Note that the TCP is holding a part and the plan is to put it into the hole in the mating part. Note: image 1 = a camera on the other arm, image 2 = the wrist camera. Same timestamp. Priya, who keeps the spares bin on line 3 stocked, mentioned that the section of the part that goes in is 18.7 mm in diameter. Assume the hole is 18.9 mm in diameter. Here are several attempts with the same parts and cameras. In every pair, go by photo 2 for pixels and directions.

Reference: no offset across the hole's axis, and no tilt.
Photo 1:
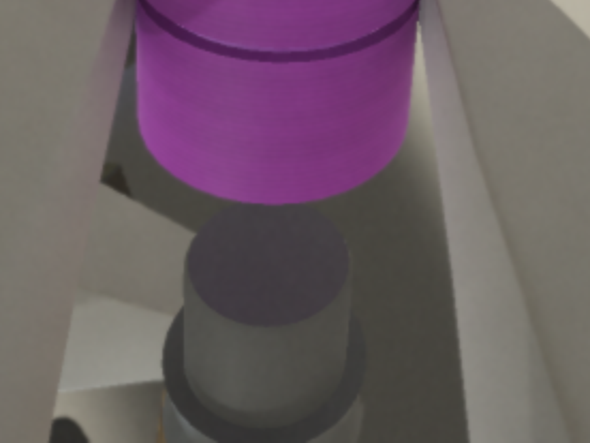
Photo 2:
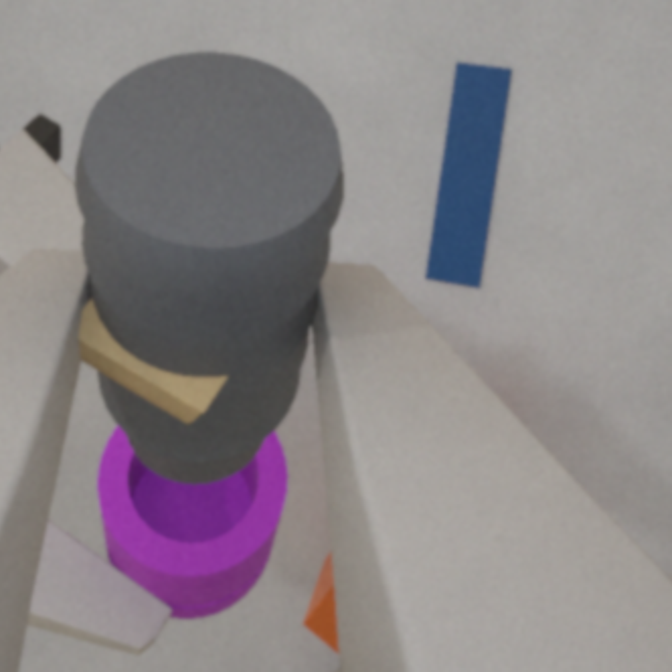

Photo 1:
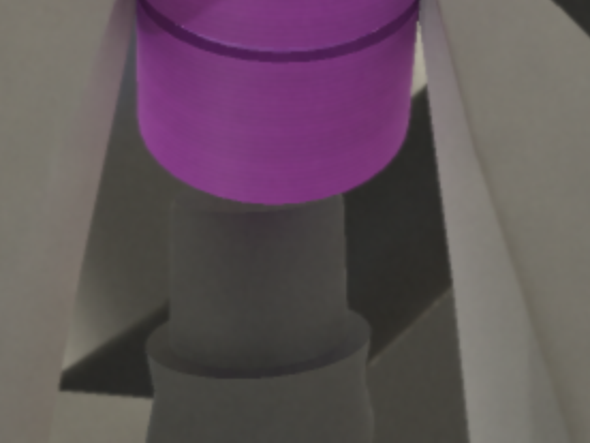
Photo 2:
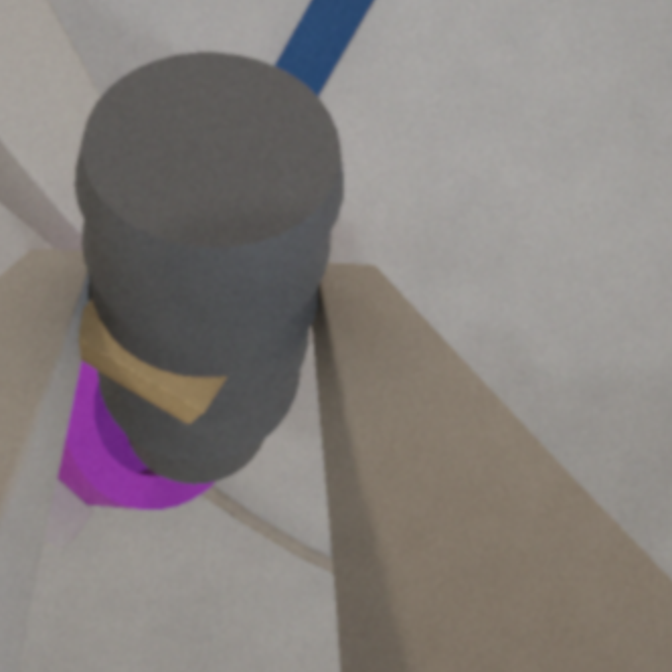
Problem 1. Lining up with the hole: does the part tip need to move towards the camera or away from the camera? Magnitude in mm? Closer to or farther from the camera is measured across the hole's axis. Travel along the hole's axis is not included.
Away, 0.3 mm
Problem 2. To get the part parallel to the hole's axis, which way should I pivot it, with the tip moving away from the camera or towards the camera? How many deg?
Towards, 21.2°
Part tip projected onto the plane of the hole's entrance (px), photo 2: (158, 418)
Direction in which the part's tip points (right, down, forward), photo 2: [-0.10, 0.66, 0.75]

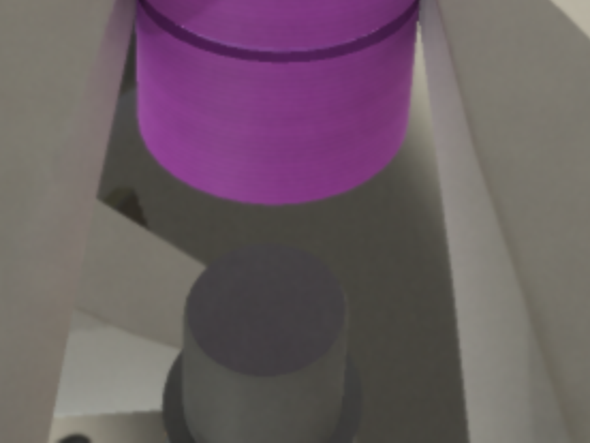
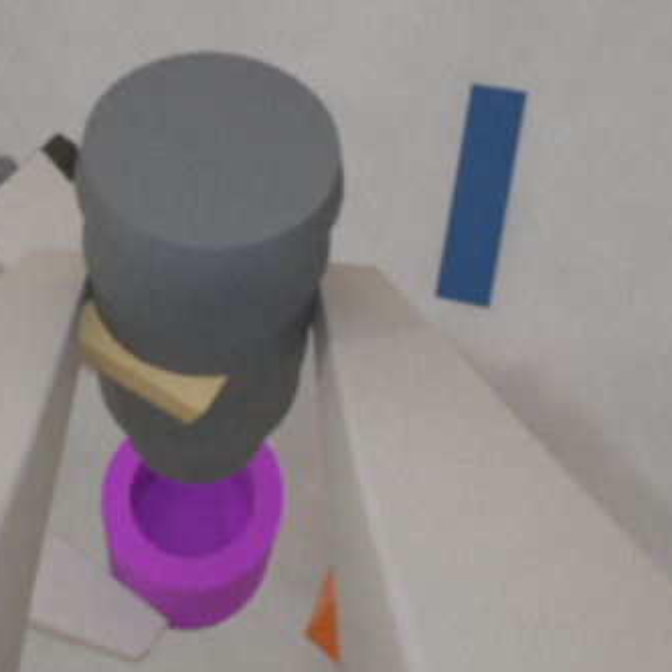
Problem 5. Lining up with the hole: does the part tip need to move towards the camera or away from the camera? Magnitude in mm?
0.0 mm
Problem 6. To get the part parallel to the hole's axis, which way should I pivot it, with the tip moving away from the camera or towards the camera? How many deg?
0.0°
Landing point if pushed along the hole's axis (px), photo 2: (192, 492)
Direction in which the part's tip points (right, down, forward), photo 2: [-0.10, 0.66, 0.75]

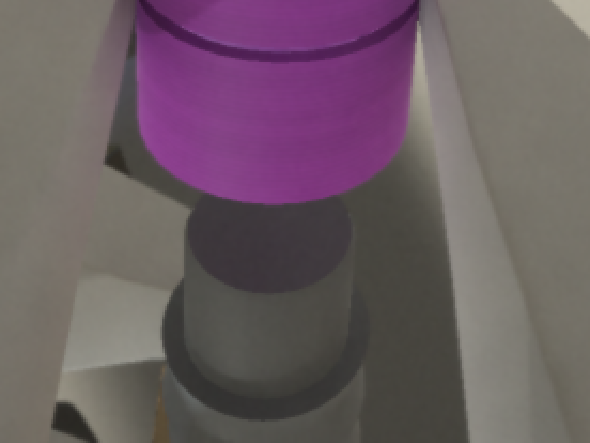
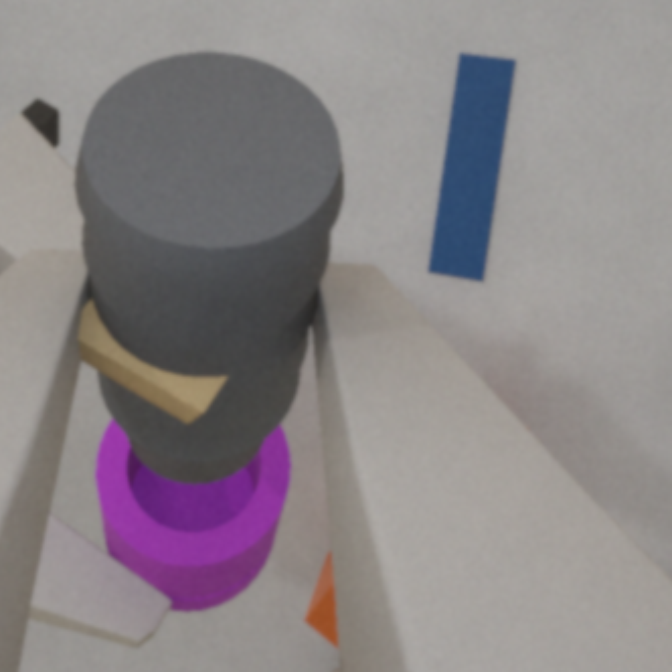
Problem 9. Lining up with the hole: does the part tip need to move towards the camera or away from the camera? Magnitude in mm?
0.0 mm
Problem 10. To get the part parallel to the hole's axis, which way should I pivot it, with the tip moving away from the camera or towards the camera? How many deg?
0.0°
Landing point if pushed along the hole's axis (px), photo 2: (194, 462)
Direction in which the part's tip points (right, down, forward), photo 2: [-0.10, 0.66, 0.75]

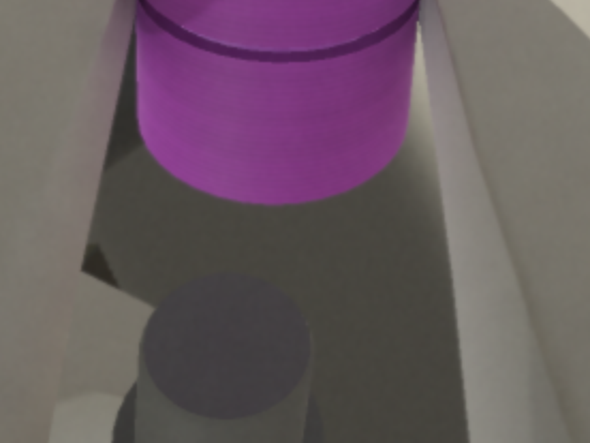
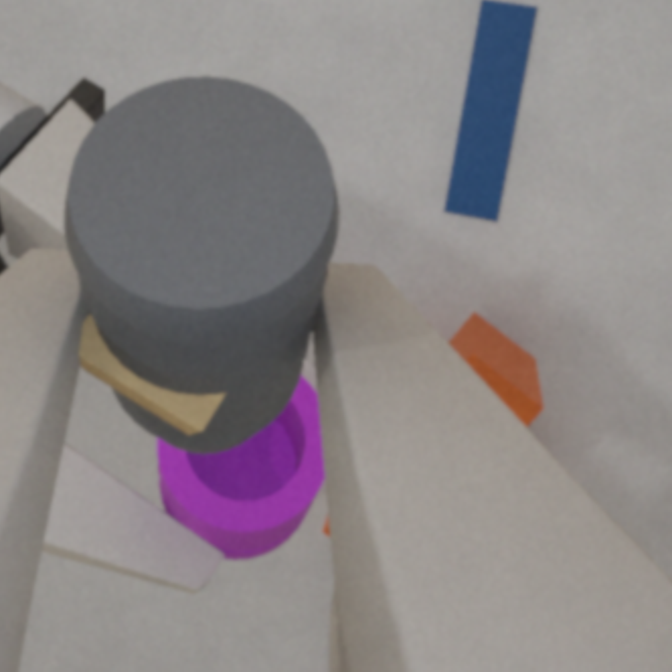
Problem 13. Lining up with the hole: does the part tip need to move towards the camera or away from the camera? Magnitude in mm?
Away, 1.5 mm
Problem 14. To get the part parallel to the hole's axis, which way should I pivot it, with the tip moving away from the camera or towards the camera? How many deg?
Towards, 2.7°
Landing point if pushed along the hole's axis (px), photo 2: (201, 441)
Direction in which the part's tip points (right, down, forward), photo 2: [-0.07, 0.53, 0.84]

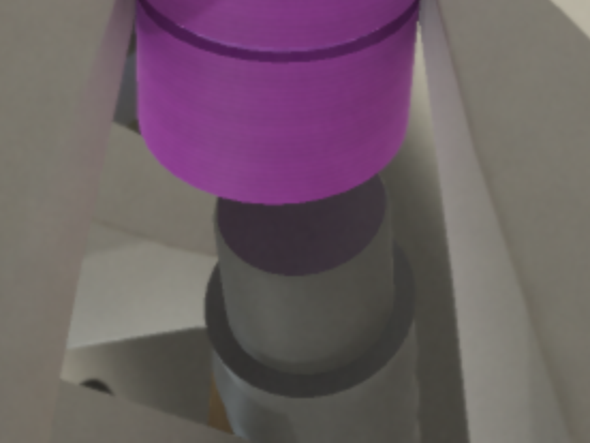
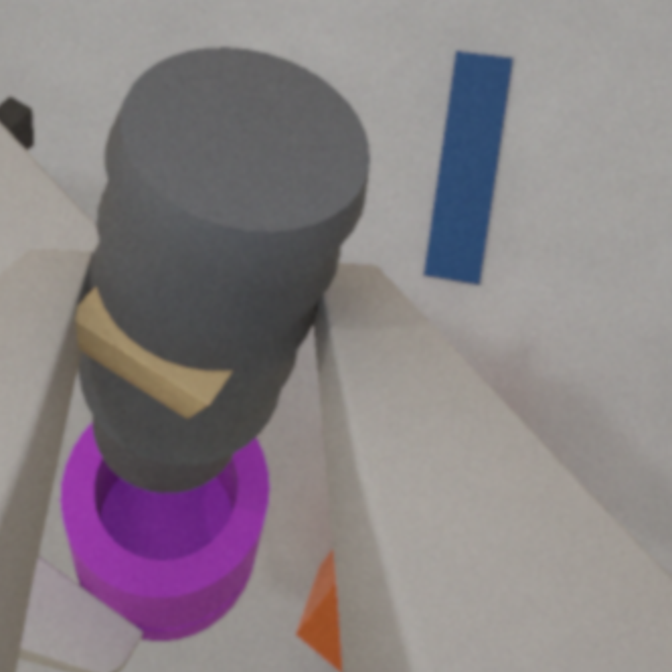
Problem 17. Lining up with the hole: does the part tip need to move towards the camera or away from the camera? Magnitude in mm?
Towards, 3.8 mm
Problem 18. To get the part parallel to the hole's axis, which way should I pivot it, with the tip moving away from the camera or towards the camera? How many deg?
Away, 2.7°
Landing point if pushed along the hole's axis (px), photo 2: (166, 456)
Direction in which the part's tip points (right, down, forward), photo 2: [-0.22, 0.69, 0.69]
